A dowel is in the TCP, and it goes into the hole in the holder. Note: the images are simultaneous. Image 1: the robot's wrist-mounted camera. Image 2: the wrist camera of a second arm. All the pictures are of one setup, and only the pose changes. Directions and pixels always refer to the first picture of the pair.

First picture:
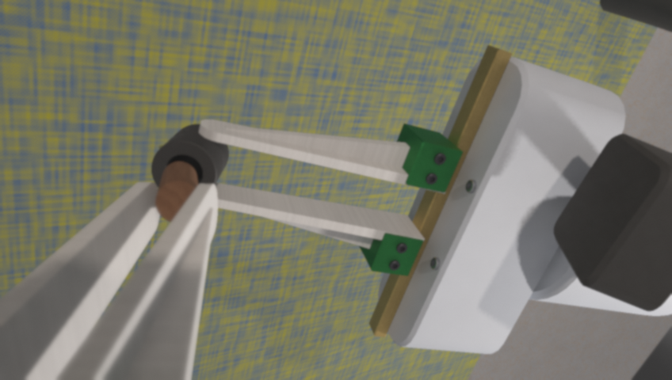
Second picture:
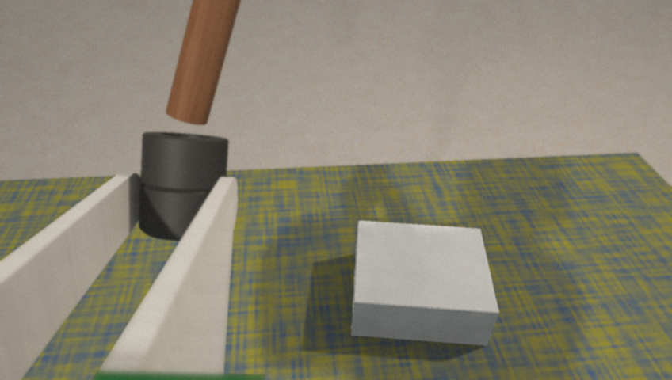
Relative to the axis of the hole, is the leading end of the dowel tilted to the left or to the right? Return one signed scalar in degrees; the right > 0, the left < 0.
-15

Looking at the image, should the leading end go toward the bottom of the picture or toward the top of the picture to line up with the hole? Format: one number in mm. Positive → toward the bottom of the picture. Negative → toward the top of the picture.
-0.2

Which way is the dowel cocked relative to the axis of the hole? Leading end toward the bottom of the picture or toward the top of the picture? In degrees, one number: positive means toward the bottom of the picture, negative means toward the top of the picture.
10

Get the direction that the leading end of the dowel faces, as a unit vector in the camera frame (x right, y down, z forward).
[-0.29, -0.17, 0.94]

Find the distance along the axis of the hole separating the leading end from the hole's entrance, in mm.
4.4 mm

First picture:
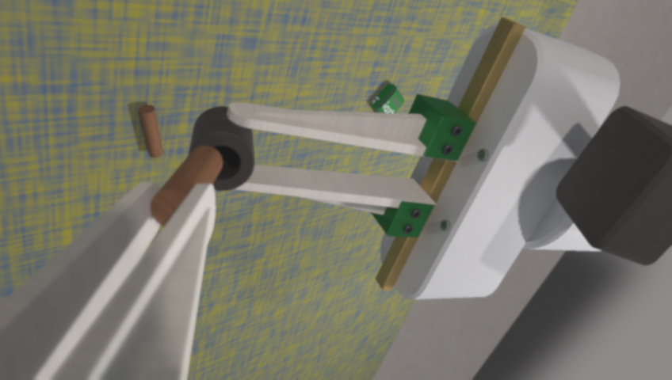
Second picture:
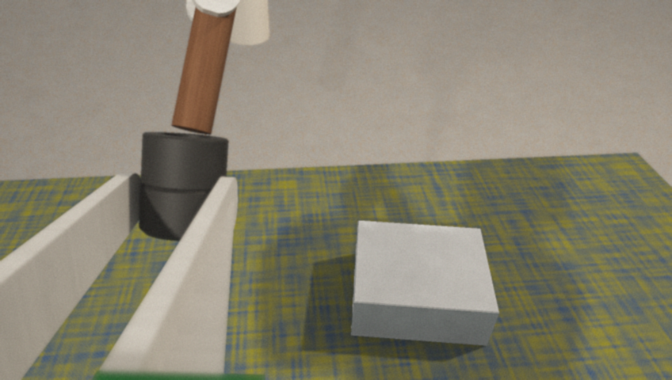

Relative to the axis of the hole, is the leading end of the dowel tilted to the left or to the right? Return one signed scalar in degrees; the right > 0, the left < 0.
10

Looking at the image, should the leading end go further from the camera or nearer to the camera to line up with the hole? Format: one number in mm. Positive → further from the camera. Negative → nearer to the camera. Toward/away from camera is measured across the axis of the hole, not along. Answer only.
0.6

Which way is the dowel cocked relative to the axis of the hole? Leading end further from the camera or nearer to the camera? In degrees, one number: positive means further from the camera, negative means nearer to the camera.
7

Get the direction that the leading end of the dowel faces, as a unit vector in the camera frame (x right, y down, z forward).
[-0.04, -0.35, 0.93]

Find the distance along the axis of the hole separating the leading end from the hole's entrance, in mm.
1.2 mm
